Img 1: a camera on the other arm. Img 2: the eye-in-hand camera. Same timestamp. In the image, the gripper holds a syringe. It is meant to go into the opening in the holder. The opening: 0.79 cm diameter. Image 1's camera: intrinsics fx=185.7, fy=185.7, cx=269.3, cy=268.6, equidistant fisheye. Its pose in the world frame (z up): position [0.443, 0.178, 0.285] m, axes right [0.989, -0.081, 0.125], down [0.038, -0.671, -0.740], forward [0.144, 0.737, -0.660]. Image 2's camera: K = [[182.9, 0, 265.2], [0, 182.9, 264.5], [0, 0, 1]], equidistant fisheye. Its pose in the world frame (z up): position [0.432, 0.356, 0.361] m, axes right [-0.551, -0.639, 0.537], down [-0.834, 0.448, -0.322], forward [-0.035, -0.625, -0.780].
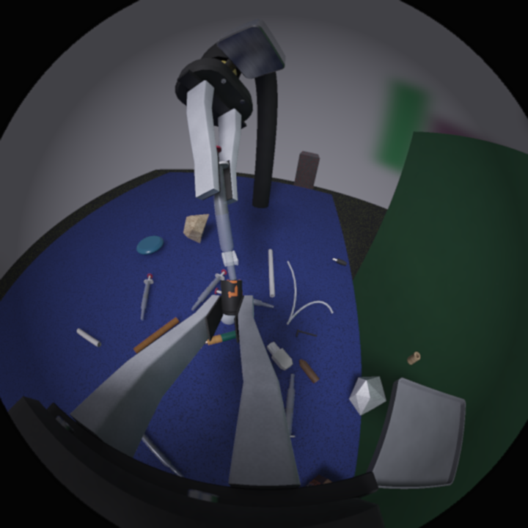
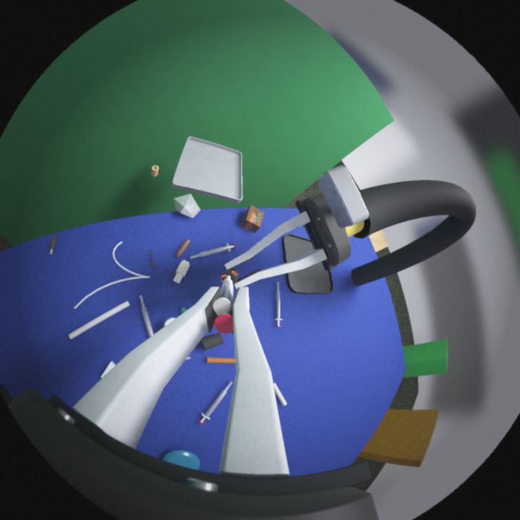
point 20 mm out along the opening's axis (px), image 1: (231, 252)
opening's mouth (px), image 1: (231, 280)
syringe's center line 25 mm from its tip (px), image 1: (226, 244)
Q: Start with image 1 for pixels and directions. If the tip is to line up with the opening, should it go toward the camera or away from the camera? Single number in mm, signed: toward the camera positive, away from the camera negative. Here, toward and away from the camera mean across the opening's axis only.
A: -1
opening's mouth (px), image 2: (228, 278)
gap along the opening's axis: 1 mm
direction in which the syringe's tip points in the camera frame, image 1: [0.16, 0.98, 0.13]
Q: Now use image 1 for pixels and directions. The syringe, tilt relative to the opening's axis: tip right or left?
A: right
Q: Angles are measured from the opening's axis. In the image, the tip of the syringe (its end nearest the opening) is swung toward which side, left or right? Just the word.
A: right
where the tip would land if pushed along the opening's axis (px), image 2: (228, 277)
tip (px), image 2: (228, 277)
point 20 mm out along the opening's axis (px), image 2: (223, 282)
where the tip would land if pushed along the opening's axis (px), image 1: (233, 280)
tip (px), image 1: (233, 279)
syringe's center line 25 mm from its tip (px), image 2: (227, 284)
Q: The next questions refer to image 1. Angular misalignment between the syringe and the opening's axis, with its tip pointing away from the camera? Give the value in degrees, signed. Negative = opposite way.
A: 6
